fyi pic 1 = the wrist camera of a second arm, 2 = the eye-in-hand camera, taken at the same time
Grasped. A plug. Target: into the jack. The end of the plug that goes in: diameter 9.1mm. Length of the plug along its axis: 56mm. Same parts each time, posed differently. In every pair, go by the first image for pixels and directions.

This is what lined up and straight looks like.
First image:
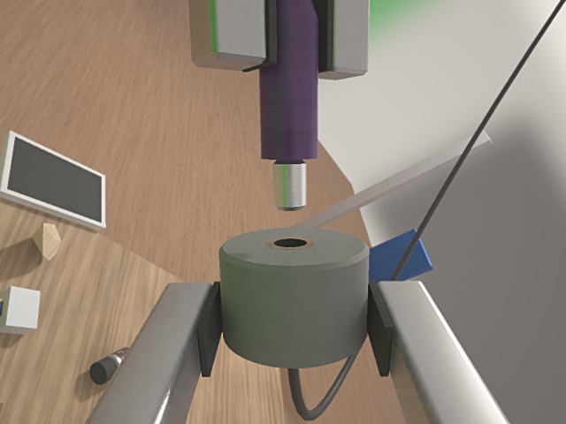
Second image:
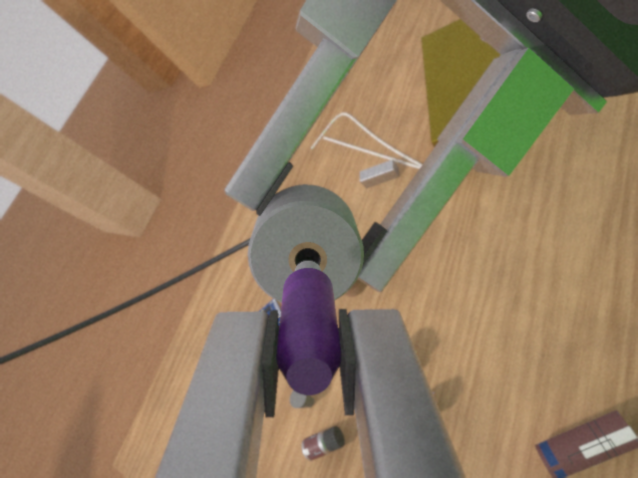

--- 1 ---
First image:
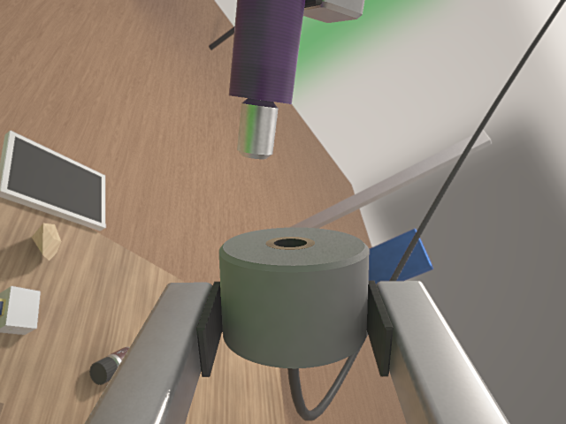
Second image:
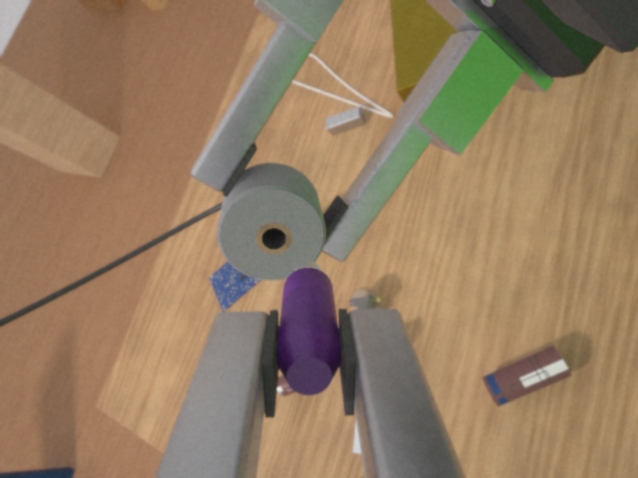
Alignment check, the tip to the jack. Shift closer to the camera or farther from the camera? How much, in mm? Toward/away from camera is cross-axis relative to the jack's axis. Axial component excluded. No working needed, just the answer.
6.4 mm farther
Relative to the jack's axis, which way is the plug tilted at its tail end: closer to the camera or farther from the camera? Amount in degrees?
5° closer
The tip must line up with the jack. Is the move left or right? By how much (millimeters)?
9.2 mm right
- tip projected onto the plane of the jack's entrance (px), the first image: (256, 250)
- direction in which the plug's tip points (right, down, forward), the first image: [-0.13, 0.95, 0.27]
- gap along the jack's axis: 24.6 mm

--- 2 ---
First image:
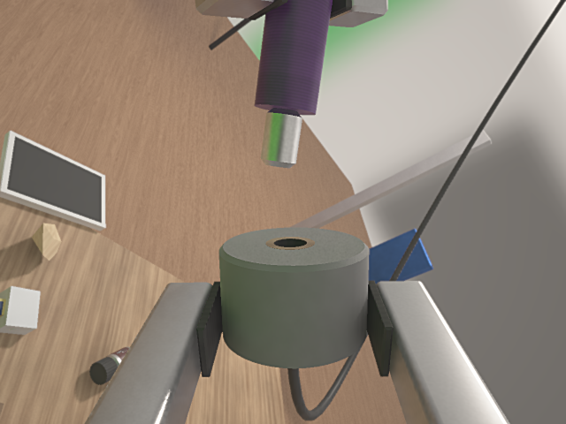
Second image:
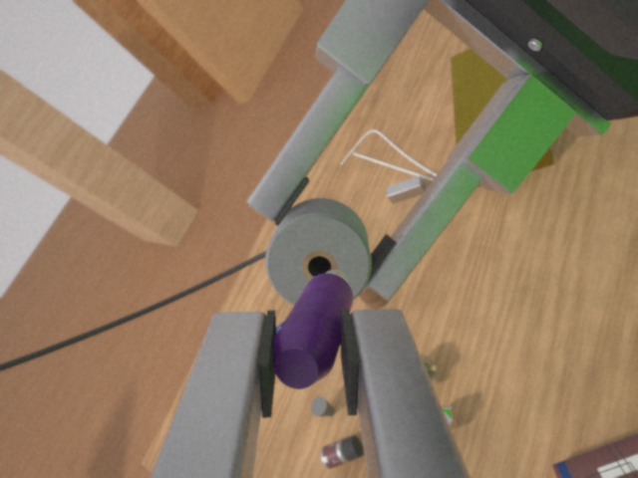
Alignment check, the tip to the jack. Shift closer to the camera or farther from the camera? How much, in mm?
7.2 mm farther
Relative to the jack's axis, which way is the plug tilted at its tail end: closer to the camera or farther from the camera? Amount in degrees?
2° farther
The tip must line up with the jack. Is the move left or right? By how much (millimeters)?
3.2 mm right
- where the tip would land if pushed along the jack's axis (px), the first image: (278, 250)
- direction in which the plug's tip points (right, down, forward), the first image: [-0.14, 0.98, 0.16]
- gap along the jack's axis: 22.1 mm
